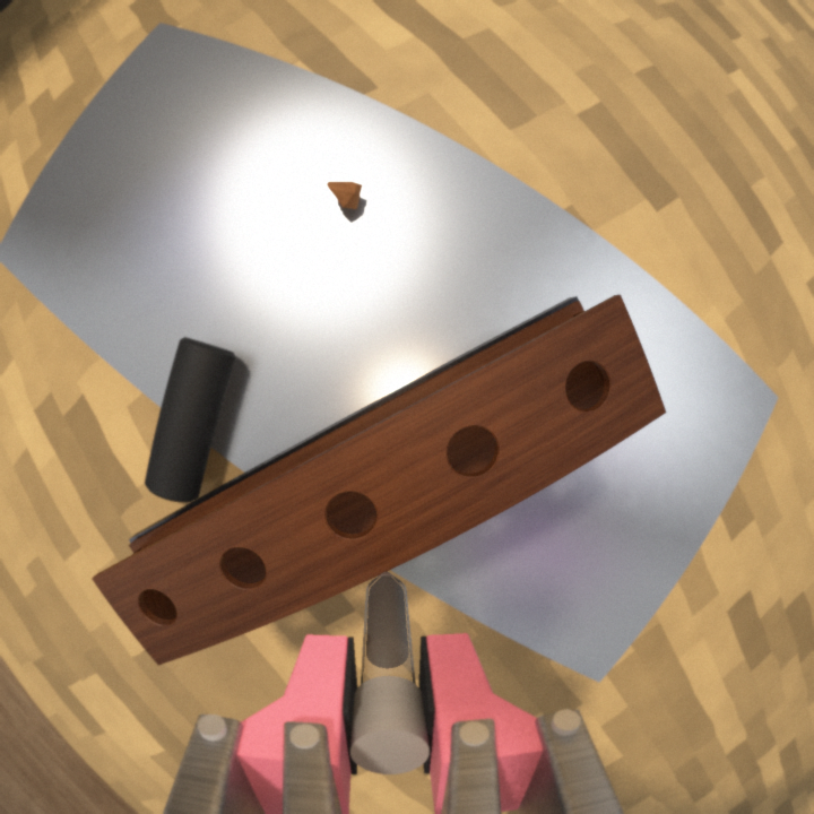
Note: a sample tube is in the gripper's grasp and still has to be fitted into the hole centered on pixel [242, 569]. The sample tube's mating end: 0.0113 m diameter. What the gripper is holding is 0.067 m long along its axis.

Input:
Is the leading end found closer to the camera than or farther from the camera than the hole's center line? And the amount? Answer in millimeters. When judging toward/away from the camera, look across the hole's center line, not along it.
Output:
closer, 13.1 mm

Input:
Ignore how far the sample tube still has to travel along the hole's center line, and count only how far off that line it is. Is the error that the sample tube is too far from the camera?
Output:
No
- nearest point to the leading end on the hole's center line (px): (240, 572)
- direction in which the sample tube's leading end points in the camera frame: [-0.05, -0.14, 0.99]
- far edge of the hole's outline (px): (239, 587)
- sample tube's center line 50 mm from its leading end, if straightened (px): (391, 692)
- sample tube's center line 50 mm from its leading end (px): (388, 691)

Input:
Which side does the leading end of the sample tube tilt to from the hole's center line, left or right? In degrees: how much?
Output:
right, 1 degree

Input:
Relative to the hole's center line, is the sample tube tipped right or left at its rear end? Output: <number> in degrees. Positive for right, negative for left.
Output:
-1
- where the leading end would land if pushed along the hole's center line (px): (385, 571)
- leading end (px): (386, 575)
